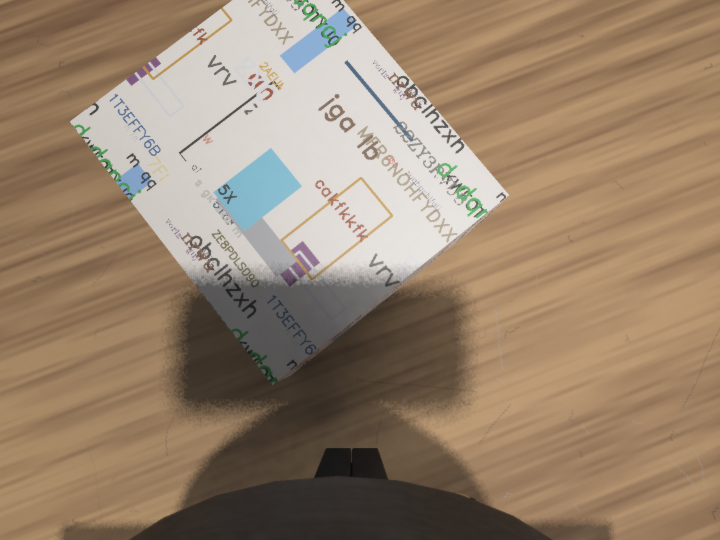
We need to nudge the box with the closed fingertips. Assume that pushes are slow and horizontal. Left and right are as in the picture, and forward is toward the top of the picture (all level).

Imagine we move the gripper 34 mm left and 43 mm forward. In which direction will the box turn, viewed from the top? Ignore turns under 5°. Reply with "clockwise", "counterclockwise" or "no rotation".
clockwise

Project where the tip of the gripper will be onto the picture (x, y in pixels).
(208, 276)

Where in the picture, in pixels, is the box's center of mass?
(295, 176)
